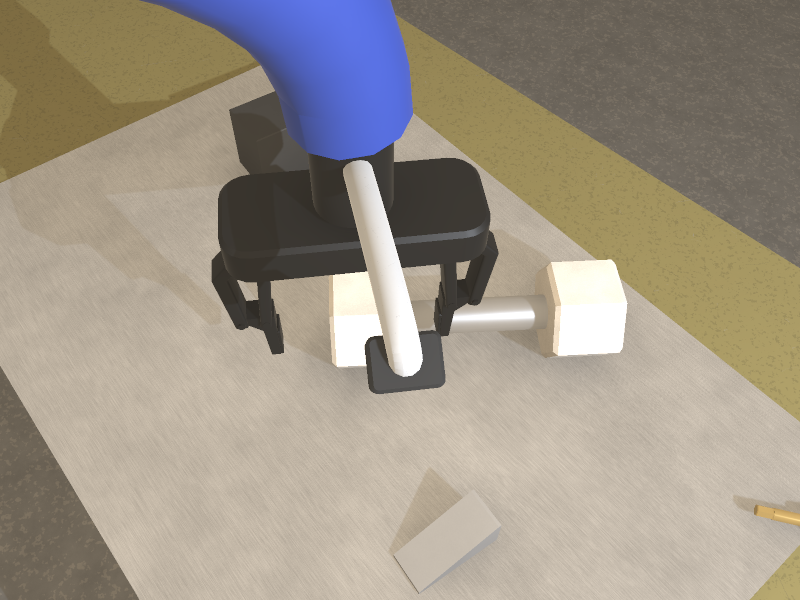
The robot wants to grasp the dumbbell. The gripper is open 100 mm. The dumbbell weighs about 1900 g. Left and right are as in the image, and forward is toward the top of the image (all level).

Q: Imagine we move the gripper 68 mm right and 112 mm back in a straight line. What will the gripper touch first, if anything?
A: Nothing
